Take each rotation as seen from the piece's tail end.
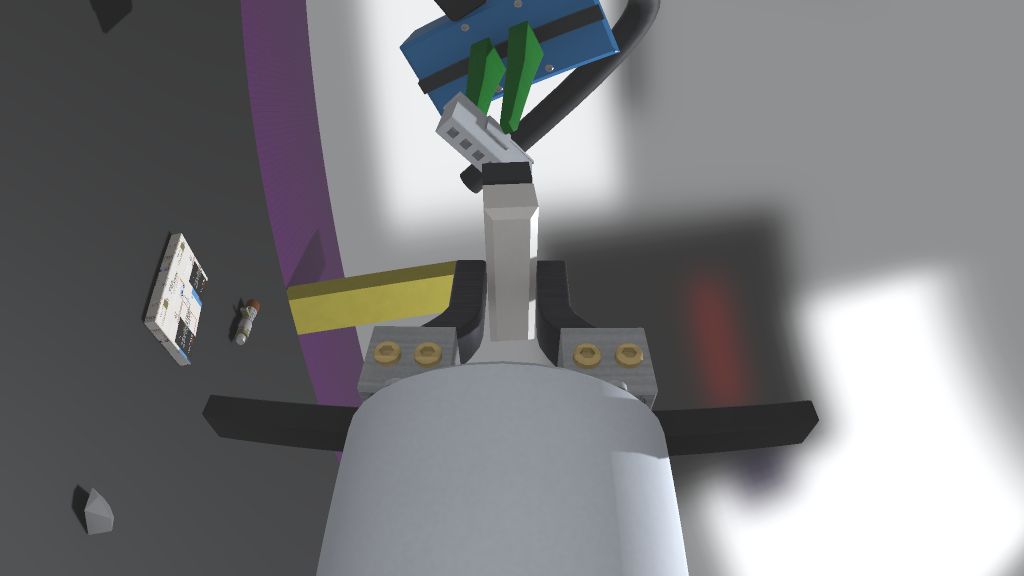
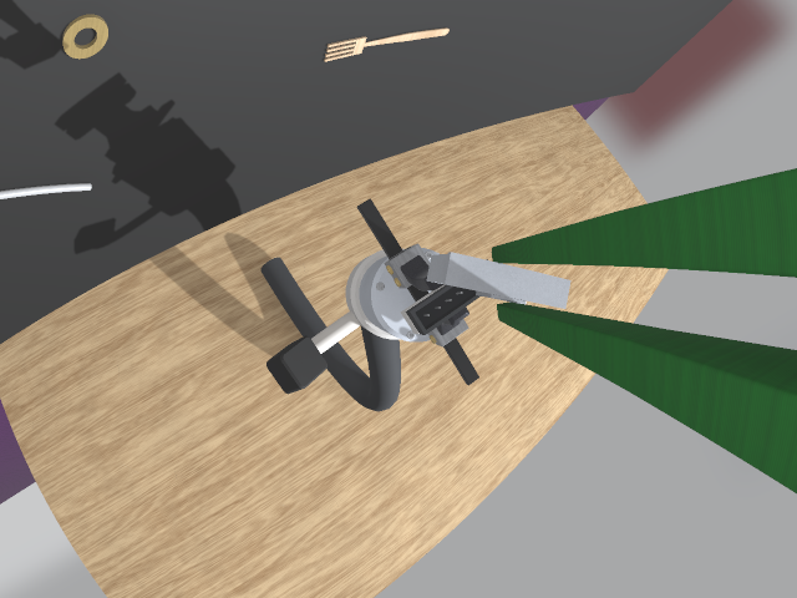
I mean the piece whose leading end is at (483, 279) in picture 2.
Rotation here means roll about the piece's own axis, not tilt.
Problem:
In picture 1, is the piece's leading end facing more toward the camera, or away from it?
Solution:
Toward
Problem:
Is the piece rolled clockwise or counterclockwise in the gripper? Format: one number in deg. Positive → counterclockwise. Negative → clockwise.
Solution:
-18
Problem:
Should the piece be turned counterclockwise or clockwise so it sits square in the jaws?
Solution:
Counterclockwise
